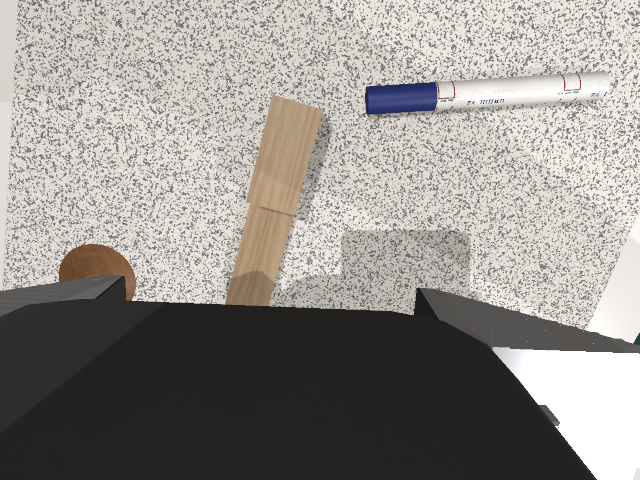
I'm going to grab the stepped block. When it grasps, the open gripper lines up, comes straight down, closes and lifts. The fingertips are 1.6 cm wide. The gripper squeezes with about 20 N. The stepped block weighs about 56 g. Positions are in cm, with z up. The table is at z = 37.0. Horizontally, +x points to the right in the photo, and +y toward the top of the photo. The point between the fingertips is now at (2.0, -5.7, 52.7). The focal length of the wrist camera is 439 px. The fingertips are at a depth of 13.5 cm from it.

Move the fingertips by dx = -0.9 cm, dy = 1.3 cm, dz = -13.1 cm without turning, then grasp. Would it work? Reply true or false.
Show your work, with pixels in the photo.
Open fingertips: (200, 190) and (350, 197)
Their height above the table: 2.6 cm
Way in: clear.
The fingers overlap it by 1.2 cm from their tips.
Width at the pads: 3.1 cm
Once gripped, the pads press on it about 5° from head-on.
Weight: about 56 g
Center of mass: (275, 195), 0.2 cm horizontally from the middle of where it's gripped
The pads can hold that.
Answer: true
